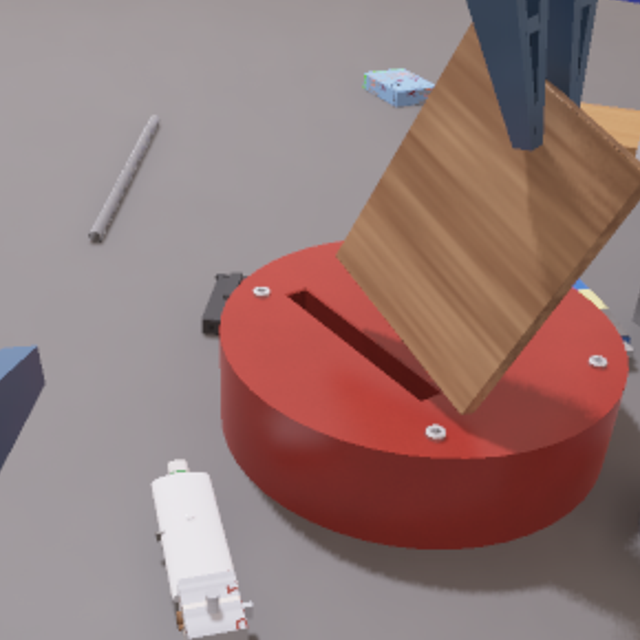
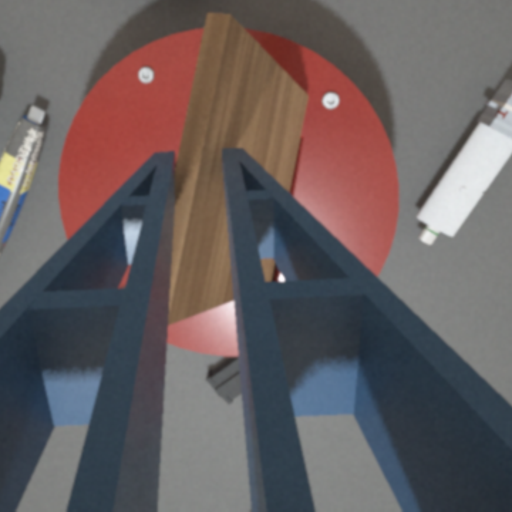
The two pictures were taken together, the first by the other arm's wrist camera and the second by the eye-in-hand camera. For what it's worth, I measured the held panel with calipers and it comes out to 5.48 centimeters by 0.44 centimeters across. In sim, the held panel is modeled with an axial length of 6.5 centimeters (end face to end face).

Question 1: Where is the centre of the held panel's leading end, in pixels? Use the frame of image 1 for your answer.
[400, 330]

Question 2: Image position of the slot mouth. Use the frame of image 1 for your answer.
[358, 339]

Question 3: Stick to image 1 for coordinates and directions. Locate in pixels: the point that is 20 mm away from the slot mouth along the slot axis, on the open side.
[364, 270]

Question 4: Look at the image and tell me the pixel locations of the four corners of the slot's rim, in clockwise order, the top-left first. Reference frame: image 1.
[286, 294], [306, 288], [442, 391], [421, 400]

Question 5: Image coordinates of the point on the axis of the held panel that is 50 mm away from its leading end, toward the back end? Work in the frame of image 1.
[517, 156]

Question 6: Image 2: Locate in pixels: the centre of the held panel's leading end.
[281, 190]

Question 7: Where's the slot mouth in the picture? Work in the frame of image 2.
[276, 226]

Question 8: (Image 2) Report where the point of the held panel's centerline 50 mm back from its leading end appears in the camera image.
[218, 174]

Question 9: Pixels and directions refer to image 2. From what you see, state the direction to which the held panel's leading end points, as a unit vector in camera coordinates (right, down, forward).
[0.39, 0.09, 0.92]

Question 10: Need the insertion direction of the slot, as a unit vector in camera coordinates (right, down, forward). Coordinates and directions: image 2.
[0.15, -0.24, 0.96]

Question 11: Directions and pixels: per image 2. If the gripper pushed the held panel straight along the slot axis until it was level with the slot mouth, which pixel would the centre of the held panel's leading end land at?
[282, 180]

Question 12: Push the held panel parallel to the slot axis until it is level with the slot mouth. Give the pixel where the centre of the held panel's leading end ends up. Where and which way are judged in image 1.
[396, 366]

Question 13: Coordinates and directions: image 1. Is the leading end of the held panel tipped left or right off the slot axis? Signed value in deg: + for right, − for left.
-24

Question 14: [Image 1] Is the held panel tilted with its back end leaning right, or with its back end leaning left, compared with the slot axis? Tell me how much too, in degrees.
Right, 24°

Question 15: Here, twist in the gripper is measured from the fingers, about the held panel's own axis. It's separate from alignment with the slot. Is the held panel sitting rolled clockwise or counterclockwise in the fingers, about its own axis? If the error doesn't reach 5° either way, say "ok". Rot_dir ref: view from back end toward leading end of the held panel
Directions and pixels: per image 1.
Clockwise

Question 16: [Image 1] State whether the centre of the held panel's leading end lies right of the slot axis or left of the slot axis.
Right

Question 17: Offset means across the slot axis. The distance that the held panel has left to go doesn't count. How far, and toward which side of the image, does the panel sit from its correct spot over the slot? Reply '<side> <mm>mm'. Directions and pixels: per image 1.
right 10.0mm

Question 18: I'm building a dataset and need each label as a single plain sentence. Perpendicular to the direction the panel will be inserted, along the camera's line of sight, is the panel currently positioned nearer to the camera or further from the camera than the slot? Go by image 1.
It is positioned nearer to the camera.

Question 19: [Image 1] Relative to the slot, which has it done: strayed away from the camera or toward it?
toward
